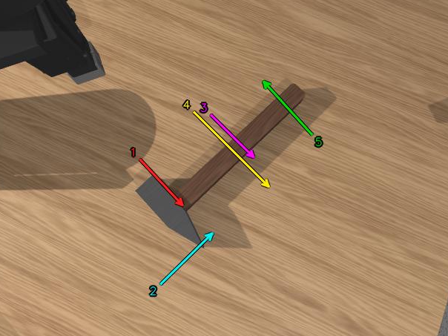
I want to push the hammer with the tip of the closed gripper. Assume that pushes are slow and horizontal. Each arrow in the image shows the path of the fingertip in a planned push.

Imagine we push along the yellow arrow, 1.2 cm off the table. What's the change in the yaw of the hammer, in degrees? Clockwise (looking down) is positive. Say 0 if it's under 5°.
41
